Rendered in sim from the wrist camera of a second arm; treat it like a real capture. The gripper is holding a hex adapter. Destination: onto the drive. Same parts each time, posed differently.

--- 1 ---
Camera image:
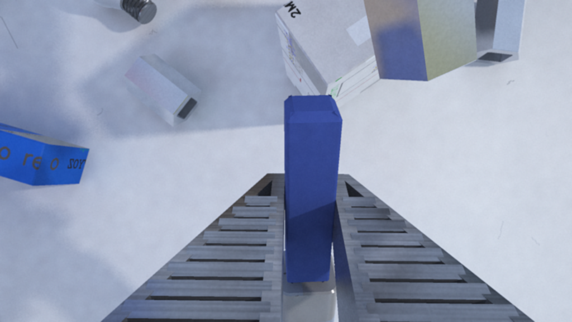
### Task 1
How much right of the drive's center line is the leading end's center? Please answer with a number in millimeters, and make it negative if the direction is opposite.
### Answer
25.6

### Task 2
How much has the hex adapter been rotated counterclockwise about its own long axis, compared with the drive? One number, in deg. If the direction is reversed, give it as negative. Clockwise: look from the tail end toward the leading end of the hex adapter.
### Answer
13

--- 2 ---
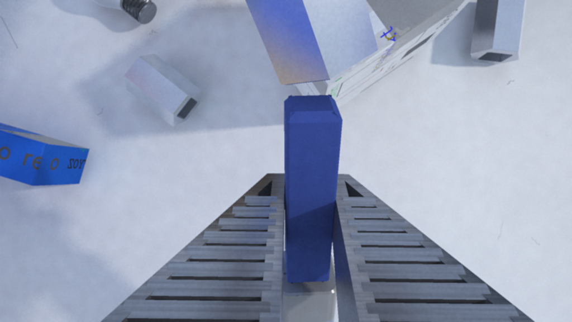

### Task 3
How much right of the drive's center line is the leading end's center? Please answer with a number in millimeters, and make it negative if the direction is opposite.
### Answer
3.0

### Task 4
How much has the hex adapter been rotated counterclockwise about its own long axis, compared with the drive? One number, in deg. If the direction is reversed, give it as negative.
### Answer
25

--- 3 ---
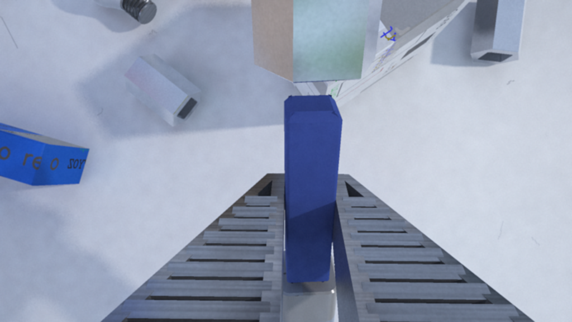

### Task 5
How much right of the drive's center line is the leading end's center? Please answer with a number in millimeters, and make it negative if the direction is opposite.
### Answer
0.5

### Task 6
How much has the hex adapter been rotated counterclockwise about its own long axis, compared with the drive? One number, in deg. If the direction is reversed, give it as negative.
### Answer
4

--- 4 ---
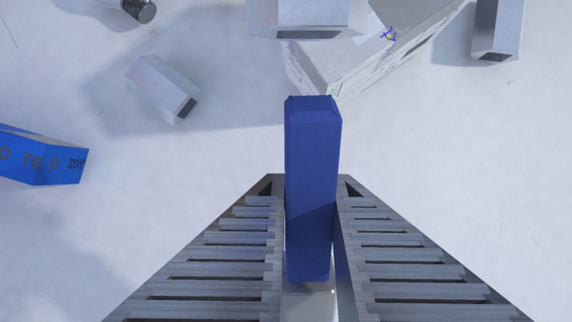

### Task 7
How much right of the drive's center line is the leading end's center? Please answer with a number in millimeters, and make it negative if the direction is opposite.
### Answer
-1.6

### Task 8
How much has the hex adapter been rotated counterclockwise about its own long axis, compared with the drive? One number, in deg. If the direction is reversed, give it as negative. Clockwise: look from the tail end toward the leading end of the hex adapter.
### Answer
0

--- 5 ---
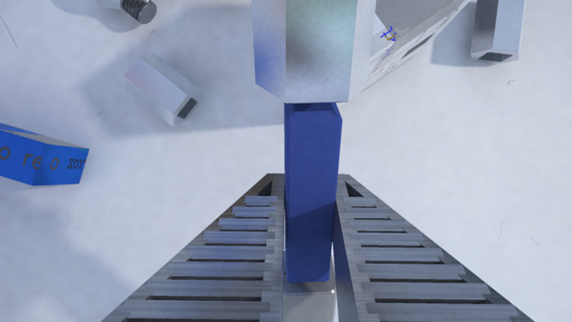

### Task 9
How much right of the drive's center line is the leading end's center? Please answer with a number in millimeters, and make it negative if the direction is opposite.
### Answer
-0.3

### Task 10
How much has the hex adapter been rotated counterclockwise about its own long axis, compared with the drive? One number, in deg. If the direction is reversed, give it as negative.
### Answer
0

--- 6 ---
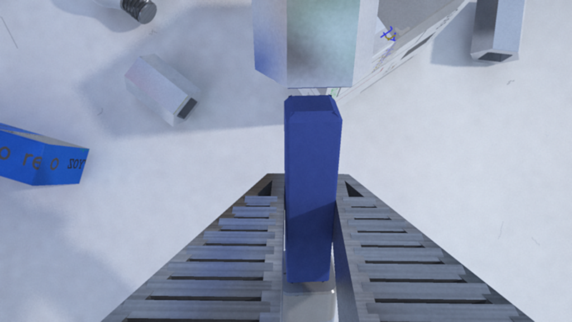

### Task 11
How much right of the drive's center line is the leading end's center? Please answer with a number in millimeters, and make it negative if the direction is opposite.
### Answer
0.0

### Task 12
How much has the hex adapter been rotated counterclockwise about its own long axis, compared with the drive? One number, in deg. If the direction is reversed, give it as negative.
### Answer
0

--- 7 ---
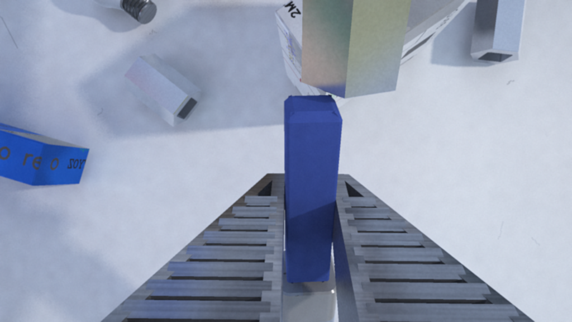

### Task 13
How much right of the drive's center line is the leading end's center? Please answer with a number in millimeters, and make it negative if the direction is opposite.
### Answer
8.6

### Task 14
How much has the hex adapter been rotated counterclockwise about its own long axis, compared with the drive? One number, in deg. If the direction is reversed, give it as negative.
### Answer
14

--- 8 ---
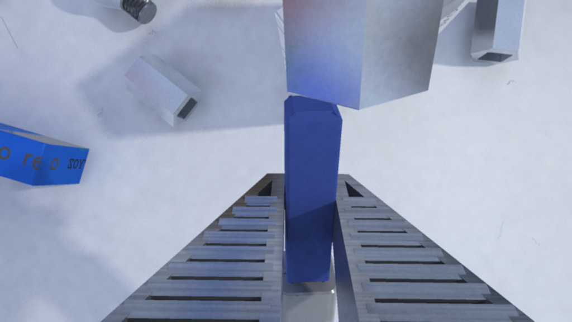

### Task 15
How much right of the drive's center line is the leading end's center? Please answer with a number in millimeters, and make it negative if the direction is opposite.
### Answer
8.0

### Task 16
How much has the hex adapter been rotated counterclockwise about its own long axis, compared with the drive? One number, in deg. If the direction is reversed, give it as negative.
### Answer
22
